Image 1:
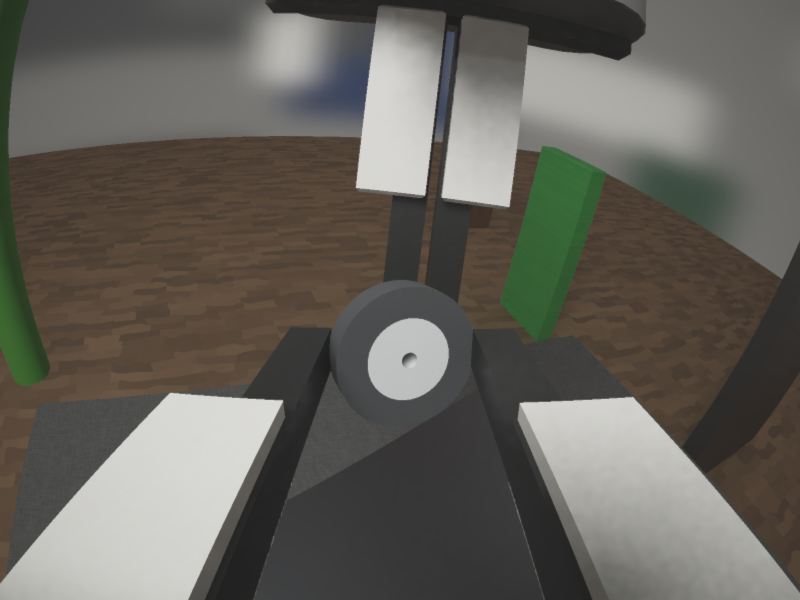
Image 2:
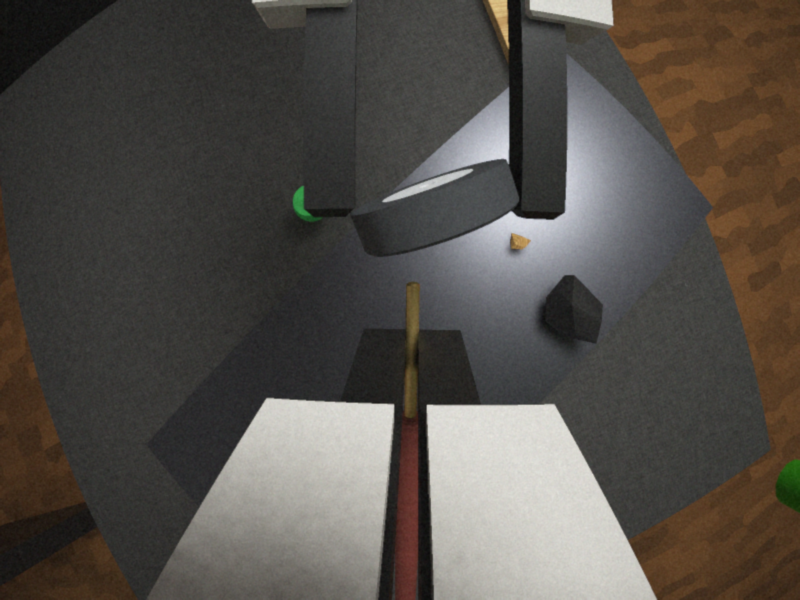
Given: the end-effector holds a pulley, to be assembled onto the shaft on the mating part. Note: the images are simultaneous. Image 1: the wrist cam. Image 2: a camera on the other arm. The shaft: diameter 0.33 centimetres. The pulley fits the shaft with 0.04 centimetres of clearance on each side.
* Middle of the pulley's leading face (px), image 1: x=395, y=348
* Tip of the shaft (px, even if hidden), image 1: x=416, y=343
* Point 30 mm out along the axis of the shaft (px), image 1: x=420, y=384
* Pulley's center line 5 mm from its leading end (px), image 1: x=402, y=354
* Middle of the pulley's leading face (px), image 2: x=442, y=225
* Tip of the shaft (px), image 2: x=413, y=282
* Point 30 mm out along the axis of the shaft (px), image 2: x=414, y=155
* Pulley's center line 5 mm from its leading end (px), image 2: x=434, y=204
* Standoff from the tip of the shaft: 14.3 mm
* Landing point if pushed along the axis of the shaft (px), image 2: x=440, y=286
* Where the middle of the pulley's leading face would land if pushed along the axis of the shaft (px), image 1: x=396, y=332
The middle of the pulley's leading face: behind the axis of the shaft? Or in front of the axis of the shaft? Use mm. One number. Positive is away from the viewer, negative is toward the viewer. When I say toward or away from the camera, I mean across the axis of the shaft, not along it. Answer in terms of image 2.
-2.7
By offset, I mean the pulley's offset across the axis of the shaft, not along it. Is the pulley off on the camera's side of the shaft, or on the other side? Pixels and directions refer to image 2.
the camera's side
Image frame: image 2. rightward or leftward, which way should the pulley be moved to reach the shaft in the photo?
leftward
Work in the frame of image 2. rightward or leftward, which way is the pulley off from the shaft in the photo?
rightward
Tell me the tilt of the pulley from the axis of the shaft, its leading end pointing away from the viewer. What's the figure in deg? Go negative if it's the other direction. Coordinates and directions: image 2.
3
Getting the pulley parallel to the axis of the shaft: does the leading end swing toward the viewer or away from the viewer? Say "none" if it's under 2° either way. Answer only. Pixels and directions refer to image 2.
Toward
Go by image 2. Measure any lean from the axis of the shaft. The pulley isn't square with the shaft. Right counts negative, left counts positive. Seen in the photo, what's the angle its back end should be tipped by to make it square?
-21°
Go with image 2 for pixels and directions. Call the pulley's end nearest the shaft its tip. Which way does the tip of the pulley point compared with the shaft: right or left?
Right
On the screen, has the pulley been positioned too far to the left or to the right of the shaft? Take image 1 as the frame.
It has been positioned too far to the left.
